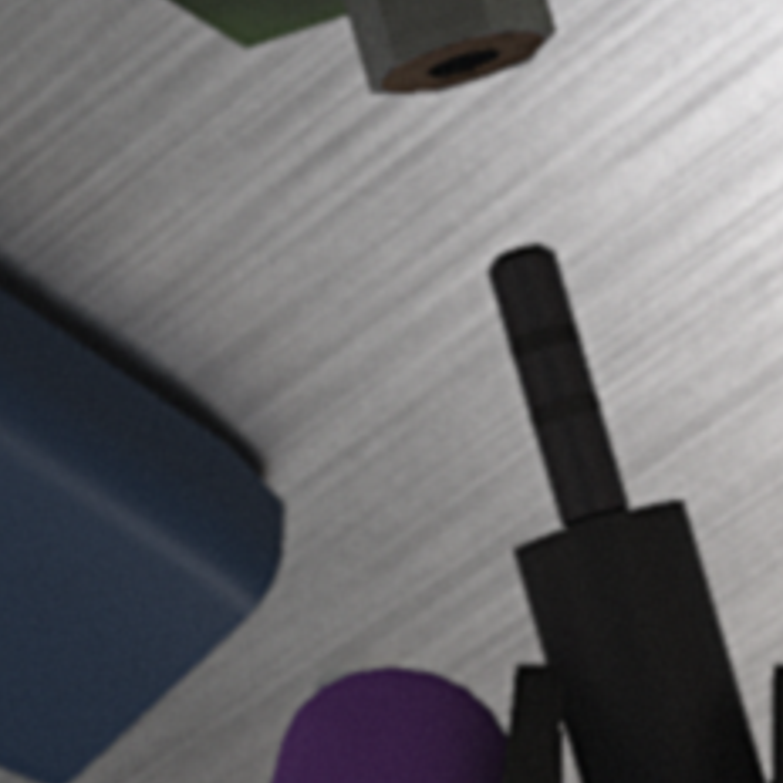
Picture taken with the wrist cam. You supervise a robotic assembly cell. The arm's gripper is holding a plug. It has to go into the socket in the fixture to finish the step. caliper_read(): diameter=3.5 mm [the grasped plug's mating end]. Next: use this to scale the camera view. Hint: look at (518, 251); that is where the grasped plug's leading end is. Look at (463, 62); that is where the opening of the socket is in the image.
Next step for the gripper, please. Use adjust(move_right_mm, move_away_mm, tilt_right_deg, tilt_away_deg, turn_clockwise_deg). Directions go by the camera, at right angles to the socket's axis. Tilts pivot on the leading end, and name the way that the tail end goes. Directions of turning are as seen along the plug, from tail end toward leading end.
adjust(0.0, 0.0, 0, 0, 0)
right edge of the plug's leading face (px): (542, 244)
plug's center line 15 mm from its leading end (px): (604, 545)
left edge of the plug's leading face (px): (494, 258)
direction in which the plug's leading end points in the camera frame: [-0.28, -0.96, 0.06]
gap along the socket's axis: 9.7 mm
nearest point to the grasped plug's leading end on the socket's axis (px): (518, 251)
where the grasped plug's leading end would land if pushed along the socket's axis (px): (463, 62)
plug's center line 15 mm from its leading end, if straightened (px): (603, 545)
